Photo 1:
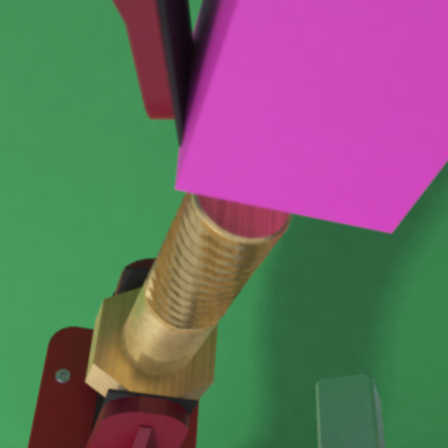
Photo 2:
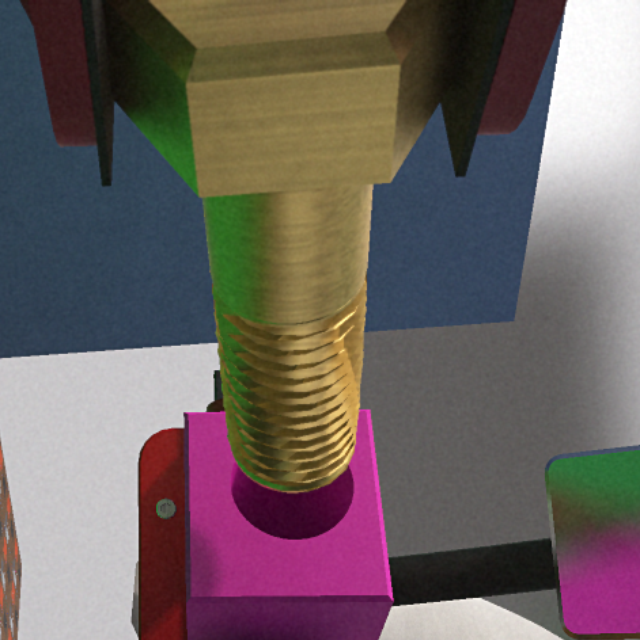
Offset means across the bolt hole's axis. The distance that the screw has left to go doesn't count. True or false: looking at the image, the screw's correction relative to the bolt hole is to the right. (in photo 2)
True
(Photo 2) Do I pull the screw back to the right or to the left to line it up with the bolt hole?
right
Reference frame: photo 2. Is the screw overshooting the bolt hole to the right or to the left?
left
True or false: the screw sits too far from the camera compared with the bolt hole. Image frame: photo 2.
False
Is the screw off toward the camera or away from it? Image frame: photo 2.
toward
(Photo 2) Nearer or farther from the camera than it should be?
nearer
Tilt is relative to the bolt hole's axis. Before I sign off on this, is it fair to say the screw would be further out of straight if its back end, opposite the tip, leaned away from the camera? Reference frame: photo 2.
Yes
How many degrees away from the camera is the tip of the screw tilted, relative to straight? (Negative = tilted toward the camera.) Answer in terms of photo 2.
-1.6°
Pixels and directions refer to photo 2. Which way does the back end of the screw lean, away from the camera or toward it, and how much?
Away from the camera, 1.6 degrees.
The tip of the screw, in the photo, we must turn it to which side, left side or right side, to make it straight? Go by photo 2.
left
